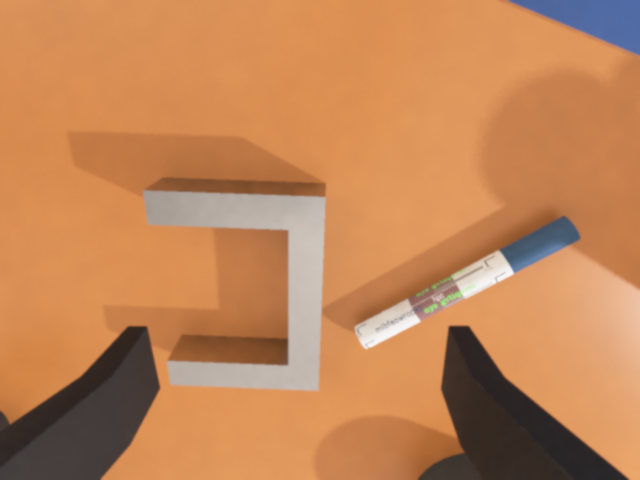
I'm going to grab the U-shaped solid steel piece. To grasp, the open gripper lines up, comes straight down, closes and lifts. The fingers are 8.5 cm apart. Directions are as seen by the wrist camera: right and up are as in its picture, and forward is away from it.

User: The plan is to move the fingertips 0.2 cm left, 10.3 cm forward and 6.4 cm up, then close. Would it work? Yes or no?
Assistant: No

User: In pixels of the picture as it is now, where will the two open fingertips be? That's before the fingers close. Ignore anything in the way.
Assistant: (226, 186) and (383, 185)

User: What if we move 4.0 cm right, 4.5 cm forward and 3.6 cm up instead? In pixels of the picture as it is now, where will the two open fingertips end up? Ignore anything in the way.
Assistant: (297, 236) and (511, 235)

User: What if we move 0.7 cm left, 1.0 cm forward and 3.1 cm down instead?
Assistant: (145, 447) and (413, 449)

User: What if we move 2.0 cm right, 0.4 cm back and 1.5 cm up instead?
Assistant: (219, 308) and (521, 308)

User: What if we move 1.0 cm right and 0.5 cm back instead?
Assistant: (183, 365) and (488, 365)

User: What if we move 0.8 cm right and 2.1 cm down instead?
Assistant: (181, 429) and (471, 430)

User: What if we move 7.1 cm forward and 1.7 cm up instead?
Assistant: (215, 279) and (398, 278)
